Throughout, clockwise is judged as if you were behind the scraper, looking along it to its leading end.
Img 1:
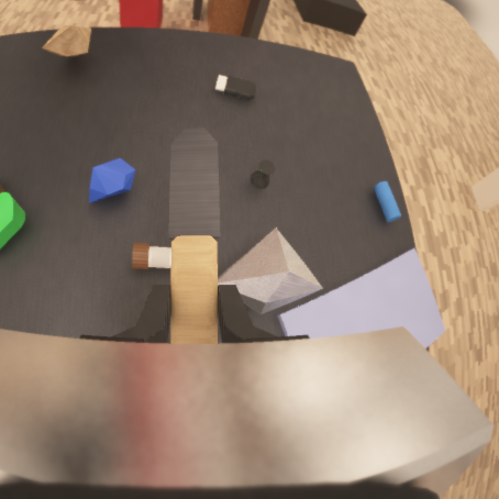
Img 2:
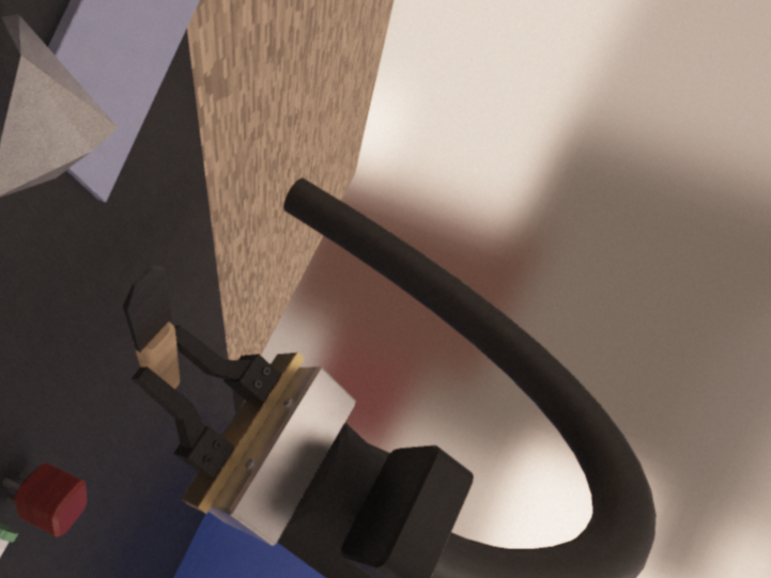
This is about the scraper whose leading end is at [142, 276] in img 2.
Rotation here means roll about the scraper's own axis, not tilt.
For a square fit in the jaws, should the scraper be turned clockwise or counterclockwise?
Clockwise
